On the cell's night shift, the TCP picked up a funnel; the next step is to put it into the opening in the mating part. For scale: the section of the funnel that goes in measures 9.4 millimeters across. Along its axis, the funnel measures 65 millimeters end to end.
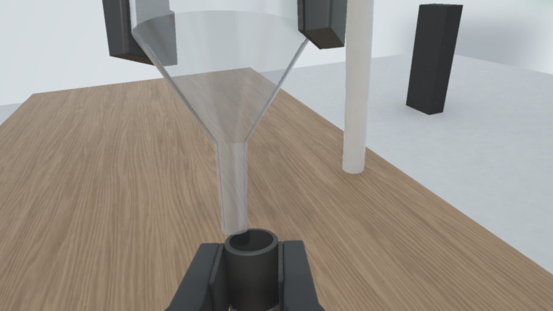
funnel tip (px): (234, 230)
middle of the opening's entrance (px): (251, 240)
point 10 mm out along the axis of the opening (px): (249, 208)
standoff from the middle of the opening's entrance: 0.0038 m
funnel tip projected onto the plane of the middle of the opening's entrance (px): (235, 242)
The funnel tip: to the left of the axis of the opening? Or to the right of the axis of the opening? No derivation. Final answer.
left
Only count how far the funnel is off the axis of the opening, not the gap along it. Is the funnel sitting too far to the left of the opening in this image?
Yes
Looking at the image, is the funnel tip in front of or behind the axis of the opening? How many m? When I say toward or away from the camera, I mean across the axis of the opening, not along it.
in front, 0.0004 m
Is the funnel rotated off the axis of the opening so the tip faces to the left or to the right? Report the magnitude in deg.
left, 1°
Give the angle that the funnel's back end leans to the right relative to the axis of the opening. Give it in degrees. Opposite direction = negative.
1
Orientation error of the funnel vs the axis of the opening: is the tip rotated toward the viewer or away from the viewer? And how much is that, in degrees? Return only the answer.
toward, 8°
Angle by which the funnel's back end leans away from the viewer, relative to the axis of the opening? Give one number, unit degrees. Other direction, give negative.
8
